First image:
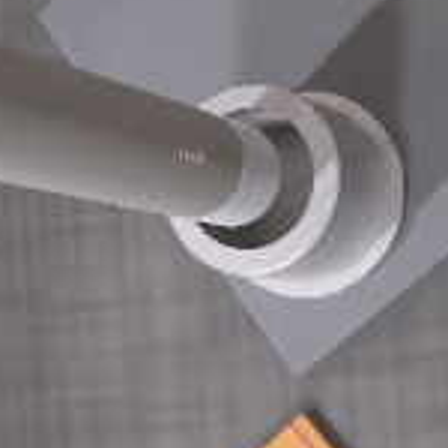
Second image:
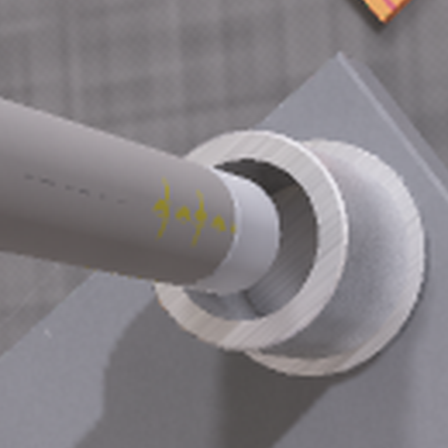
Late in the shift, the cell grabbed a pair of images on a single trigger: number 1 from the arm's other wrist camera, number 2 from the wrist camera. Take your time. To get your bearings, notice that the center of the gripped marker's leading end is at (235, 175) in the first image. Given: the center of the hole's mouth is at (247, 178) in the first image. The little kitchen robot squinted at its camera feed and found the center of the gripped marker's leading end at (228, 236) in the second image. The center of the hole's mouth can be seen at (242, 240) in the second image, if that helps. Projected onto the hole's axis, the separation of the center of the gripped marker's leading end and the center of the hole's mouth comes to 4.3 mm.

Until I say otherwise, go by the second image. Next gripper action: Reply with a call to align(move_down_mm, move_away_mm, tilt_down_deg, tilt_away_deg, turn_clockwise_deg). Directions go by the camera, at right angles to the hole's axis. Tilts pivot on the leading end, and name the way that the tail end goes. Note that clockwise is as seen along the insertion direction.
align(0.0, 0.0, 0, 0, 0)
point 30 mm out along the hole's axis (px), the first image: (154, 153)
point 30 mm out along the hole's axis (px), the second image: (130, 211)
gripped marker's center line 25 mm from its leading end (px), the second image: (135, 211)
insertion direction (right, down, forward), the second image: [0.42, 0.00, 0.91]
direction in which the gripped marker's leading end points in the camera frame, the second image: [0.41, 0.00, 0.91]
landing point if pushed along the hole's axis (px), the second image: (242, 239)
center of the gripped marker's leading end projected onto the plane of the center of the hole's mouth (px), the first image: (247, 179)
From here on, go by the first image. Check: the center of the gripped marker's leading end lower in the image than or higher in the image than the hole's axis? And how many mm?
0 mm
